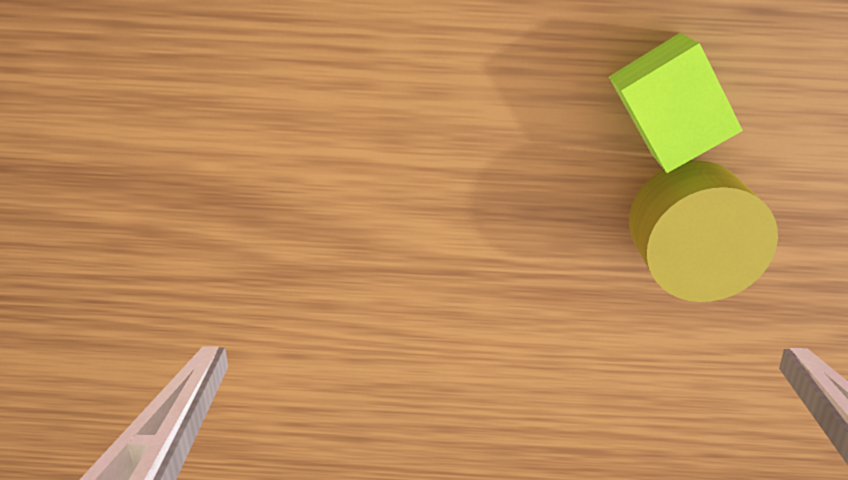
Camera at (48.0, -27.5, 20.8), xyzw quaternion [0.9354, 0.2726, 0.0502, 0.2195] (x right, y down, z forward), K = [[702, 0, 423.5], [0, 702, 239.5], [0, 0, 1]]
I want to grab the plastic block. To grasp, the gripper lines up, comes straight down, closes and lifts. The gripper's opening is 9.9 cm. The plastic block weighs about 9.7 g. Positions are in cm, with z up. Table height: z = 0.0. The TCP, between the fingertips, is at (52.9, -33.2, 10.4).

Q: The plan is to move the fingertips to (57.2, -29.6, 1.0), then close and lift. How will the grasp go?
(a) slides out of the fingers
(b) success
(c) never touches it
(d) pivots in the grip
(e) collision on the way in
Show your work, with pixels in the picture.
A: Open fingertips: (498, 150) and (839, 148)
Their height above the table: 1.0 cm
Way in: clear.
The fingers overlap it by 0.7 cm from their tips.
They meet a corner or a slope.
That's too steep for friction to hold.
Answer: a
